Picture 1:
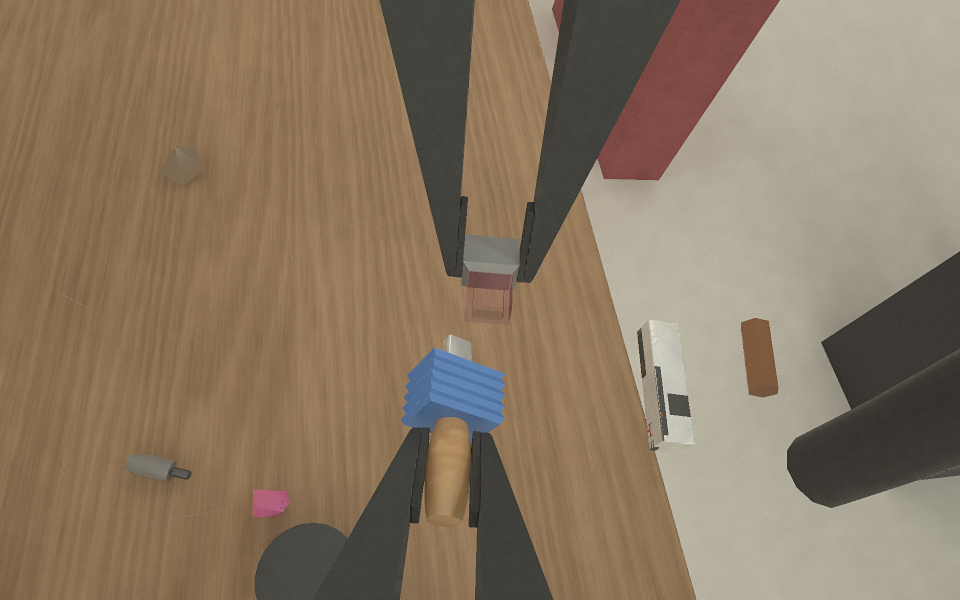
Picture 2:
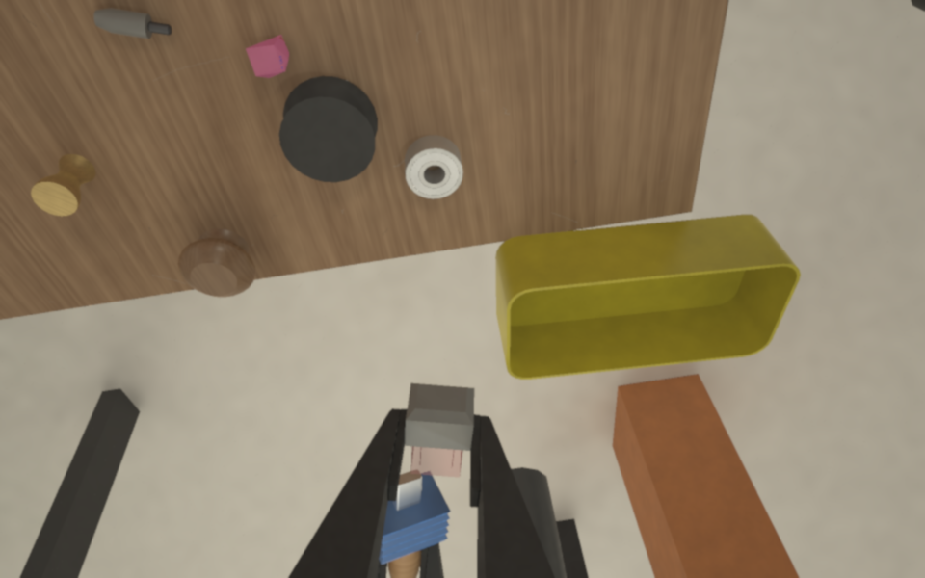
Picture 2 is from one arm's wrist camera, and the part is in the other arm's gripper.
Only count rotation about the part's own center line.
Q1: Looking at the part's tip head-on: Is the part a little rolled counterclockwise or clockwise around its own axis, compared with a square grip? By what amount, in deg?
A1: 27.0 degrees counterclockwise
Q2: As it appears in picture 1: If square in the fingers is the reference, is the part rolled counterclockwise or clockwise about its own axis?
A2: clockwise
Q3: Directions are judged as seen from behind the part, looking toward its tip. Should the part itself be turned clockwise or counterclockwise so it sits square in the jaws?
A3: counterclockwise
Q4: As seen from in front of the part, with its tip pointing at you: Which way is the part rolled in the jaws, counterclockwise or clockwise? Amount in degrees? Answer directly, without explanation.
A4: 27.0 degrees counterclockwise
